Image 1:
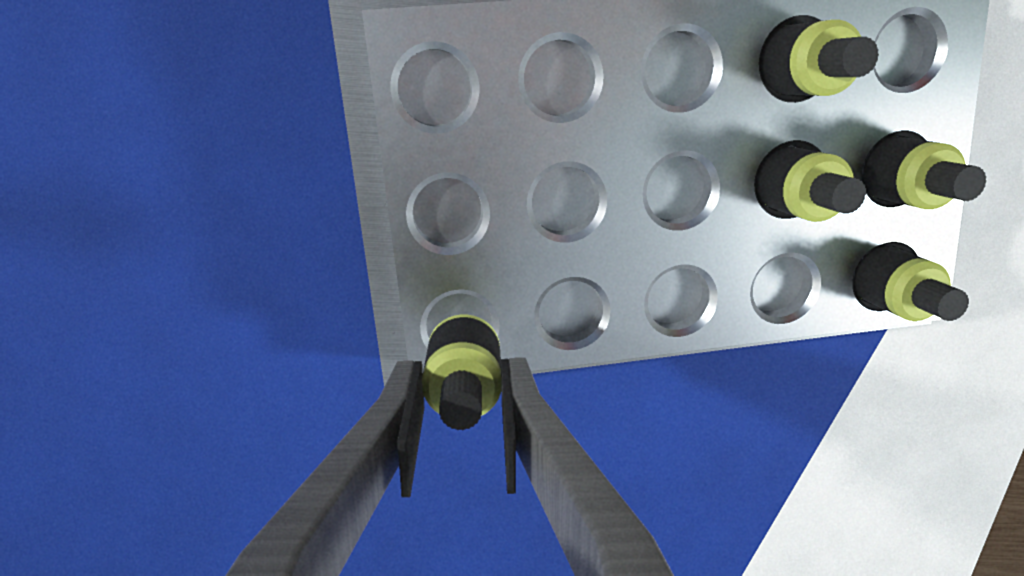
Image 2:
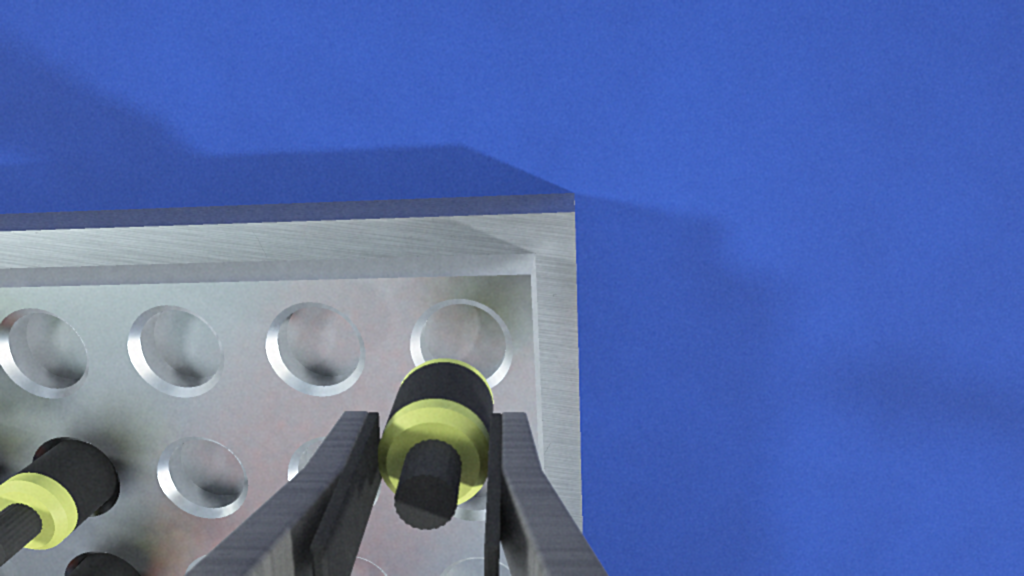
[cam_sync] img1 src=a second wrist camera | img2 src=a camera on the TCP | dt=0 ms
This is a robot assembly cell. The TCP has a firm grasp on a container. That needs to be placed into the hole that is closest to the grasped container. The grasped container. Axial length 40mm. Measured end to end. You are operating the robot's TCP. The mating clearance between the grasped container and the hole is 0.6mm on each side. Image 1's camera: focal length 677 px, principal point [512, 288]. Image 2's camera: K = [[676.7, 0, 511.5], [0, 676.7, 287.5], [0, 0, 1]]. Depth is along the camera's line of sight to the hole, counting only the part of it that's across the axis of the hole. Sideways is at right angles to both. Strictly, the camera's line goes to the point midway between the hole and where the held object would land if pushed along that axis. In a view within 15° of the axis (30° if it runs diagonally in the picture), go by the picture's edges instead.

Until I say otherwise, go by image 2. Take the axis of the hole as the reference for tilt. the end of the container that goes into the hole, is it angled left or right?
left

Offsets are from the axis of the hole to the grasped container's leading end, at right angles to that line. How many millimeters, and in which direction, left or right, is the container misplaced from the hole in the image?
1.2 mm, right

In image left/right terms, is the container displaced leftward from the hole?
No

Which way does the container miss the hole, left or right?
right

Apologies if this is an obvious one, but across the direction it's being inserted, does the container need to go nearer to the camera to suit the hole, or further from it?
nearer

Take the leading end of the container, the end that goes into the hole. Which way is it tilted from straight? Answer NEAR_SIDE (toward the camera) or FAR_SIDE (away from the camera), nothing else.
FAR_SIDE

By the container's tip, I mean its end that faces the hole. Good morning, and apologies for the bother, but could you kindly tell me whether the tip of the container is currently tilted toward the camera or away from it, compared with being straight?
Away

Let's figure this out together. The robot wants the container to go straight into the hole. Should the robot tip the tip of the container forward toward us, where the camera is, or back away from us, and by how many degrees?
Forward toward us, 3 degrees.
